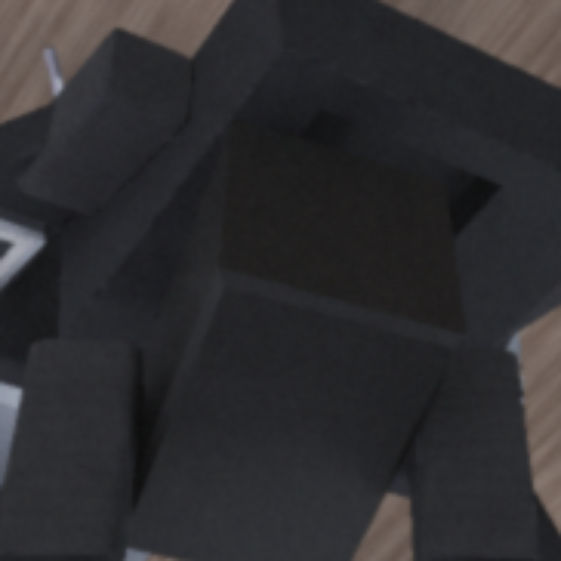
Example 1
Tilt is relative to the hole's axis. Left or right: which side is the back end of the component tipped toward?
Left
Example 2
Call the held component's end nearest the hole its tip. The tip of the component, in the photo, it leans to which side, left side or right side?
right
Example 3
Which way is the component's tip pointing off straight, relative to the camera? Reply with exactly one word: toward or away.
away
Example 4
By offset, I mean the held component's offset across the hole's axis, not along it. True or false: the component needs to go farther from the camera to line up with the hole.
True
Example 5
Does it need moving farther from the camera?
Yes.
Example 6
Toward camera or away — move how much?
3.5 mm away from the camera.
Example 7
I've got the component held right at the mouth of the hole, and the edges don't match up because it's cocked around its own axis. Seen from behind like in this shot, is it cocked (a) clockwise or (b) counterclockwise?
b
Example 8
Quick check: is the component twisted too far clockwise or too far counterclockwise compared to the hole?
counterclockwise
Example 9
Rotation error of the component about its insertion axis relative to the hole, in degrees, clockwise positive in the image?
-12.5
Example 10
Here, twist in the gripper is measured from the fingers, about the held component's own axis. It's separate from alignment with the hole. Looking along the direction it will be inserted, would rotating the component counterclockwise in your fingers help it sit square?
Yes
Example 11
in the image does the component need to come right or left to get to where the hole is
right
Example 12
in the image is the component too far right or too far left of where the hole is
too far left
